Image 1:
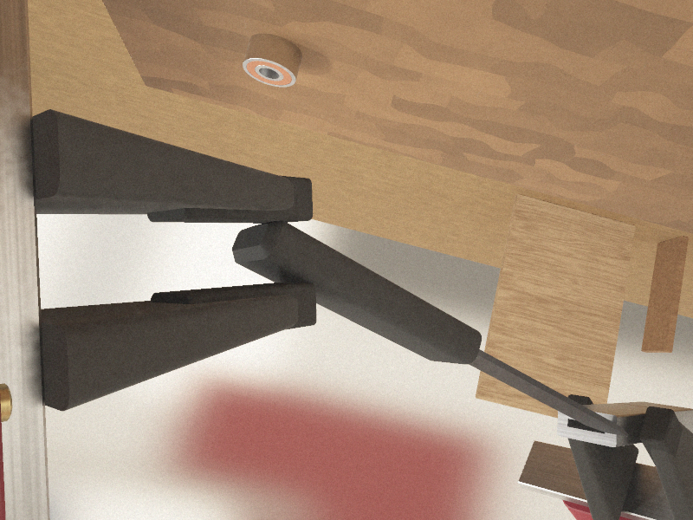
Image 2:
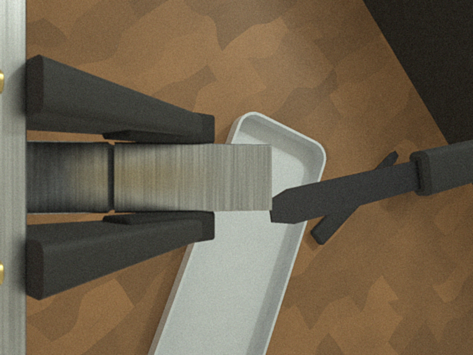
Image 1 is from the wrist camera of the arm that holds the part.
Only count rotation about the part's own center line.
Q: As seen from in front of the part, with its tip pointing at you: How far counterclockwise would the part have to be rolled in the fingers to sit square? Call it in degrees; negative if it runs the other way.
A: 3.9
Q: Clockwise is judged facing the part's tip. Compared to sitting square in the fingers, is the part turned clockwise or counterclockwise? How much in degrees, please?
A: Clockwise, 3.9°
